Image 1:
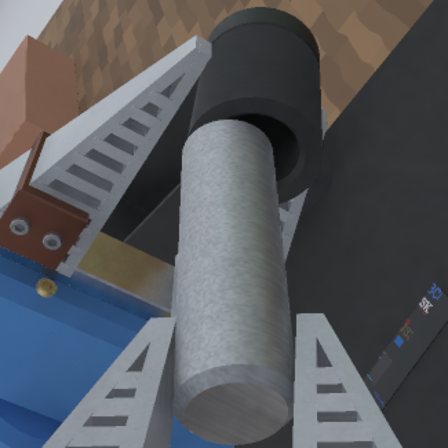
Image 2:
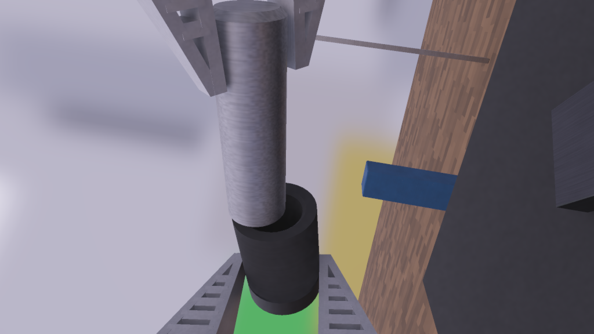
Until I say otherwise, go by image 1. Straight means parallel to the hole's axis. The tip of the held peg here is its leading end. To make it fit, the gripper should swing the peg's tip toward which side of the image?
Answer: Right
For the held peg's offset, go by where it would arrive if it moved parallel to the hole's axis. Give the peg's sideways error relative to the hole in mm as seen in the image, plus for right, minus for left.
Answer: -5.4 mm
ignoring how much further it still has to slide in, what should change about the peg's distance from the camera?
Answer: make it farther
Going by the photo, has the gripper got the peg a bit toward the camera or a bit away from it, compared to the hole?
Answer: A bit toward the camera, 0.9 mm.
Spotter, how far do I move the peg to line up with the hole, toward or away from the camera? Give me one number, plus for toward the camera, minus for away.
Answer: -0.9 mm
